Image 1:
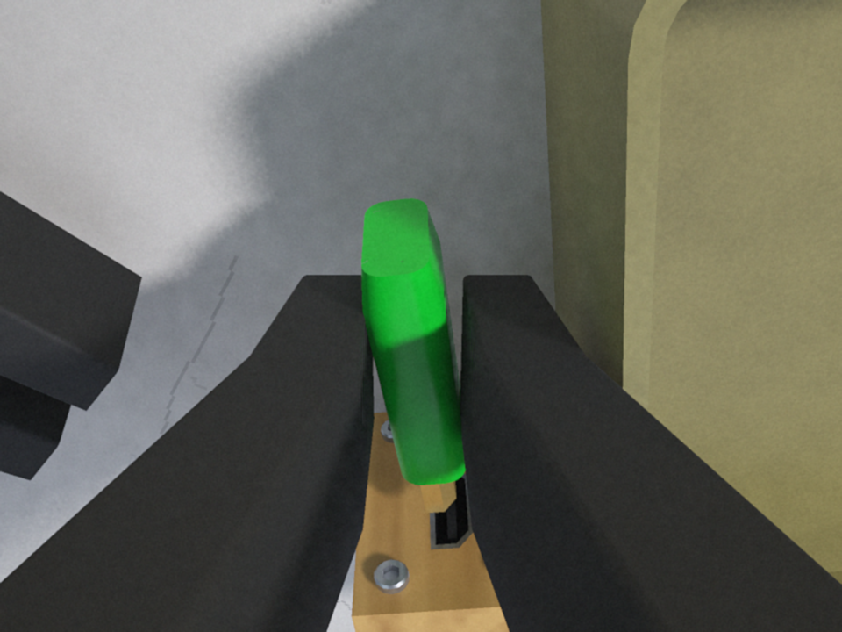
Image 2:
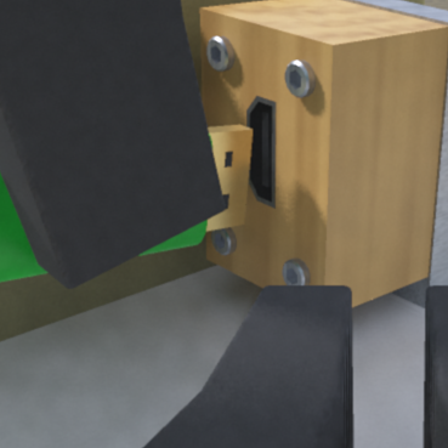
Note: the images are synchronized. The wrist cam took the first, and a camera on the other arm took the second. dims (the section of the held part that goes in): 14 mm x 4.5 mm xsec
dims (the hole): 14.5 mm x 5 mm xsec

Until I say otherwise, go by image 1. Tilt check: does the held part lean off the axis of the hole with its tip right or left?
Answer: right
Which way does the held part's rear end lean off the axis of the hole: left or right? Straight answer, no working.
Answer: left
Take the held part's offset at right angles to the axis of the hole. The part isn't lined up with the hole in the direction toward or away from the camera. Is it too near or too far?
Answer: Too far
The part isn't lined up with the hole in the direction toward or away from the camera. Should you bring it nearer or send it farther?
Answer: Nearer
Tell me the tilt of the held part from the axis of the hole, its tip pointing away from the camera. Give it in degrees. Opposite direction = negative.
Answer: +6.4
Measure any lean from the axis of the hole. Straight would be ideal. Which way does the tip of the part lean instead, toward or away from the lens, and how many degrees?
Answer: Away from the lens, 6.4°
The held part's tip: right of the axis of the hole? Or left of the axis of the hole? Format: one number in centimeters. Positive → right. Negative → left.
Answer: -0.10
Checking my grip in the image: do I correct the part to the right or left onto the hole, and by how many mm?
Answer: Right, 1.0 mm
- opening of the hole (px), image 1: [450, 505]
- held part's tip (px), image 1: [440, 473]
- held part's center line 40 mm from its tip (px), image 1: [402, 271]
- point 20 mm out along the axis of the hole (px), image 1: [439, 410]
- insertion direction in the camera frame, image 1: [0.10, 0.81, 0.58]
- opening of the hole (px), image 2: [261, 150]
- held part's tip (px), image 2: [239, 173]
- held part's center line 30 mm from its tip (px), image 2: [53, 197]
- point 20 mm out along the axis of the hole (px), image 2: [146, 178]
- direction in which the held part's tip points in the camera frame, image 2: [0.65, -0.22, 0.73]
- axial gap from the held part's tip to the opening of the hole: 0.51 cm
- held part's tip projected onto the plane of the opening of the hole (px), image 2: [266, 166]
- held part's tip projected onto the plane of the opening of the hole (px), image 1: [442, 495]
